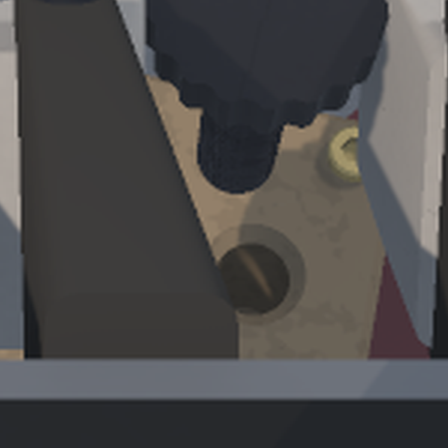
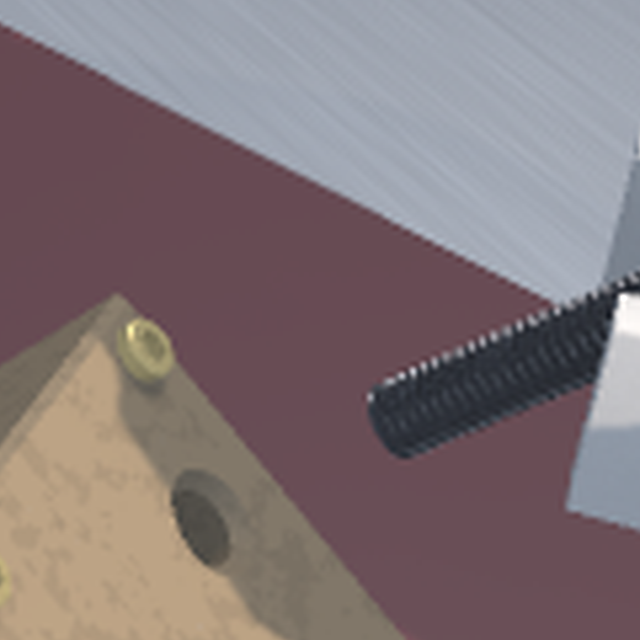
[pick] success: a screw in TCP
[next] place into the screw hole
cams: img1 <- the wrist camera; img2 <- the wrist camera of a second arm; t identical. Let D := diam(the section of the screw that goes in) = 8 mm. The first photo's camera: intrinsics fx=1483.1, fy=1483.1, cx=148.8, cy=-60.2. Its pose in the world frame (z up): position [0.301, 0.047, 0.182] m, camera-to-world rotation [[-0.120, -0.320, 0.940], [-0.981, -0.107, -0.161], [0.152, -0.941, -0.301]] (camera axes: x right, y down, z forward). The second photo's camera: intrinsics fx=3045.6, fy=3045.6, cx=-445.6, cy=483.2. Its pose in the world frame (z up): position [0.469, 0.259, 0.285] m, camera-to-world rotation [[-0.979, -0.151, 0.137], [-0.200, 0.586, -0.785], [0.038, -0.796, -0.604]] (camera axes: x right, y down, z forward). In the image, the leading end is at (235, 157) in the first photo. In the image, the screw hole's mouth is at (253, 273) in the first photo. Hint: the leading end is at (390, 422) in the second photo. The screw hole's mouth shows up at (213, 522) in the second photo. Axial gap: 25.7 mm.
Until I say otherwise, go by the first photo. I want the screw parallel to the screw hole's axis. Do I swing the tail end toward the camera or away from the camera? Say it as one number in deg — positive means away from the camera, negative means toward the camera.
6
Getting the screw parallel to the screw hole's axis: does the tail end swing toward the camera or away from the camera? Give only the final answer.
Away
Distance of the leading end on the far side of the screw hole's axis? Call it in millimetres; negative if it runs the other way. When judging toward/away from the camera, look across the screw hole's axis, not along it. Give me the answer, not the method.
2
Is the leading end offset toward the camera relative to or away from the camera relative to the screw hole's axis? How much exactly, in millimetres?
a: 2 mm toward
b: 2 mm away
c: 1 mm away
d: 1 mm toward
b
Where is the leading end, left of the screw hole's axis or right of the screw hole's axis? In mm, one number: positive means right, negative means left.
-3
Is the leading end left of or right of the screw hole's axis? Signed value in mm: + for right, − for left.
-3
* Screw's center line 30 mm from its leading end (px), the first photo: (257, 37)
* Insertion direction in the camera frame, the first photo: [0.00, 0.55, 0.84]
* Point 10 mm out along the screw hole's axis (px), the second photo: (288, 482)
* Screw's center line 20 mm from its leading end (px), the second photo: (577, 343)
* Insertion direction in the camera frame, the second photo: [-0.59, 0.41, 0.70]
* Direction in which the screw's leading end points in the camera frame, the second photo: [-0.66, 0.35, 0.66]
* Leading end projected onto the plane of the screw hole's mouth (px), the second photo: (192, 529)
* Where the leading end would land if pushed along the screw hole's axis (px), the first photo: (224, 253)
